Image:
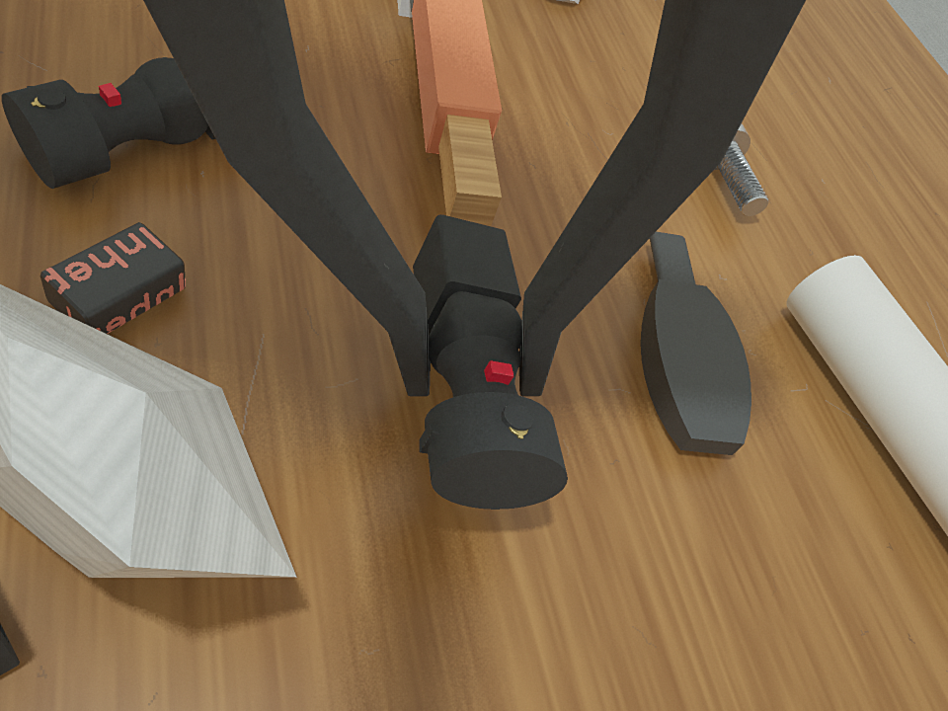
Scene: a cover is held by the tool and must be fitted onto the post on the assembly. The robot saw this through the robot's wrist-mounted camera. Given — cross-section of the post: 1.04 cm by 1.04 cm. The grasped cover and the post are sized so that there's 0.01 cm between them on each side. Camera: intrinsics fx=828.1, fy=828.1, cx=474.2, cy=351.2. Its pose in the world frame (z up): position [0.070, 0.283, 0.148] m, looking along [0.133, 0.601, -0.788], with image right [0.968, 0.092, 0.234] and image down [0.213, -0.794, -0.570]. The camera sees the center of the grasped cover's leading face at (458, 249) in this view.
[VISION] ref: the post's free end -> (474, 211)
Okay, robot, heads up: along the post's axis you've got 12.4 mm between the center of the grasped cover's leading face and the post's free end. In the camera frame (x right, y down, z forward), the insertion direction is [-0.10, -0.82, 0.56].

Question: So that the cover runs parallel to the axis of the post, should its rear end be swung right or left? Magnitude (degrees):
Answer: 2° left

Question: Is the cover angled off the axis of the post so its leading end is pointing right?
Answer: no

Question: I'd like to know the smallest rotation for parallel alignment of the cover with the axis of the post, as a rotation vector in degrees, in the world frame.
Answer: [7, 1, 0]

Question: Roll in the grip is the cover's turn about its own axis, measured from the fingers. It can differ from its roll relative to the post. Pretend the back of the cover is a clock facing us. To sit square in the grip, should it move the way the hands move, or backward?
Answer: It should move backward, 23°.

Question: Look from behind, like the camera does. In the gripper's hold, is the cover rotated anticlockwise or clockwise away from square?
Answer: It's rotated clockwise by 23 degrees.

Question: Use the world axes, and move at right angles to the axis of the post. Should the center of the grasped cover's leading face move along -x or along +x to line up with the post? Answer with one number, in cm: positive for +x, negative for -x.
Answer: 0.48

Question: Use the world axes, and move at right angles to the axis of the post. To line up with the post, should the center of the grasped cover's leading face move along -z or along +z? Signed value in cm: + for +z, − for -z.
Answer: -0.02
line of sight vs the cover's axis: 42°
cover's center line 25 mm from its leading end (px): (473, 331)

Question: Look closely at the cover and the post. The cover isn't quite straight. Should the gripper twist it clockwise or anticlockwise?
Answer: anticlockwise

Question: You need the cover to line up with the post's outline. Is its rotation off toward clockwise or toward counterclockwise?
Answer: It's off toward clockwise.

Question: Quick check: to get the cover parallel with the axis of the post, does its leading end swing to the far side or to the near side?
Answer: near side

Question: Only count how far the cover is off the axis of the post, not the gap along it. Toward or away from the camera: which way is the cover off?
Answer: Toward the camera

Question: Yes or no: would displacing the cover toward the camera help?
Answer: No

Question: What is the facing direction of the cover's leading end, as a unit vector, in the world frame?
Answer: [-0.20, 0.97, -0.12]
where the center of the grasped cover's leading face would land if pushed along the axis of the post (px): (453, 208)
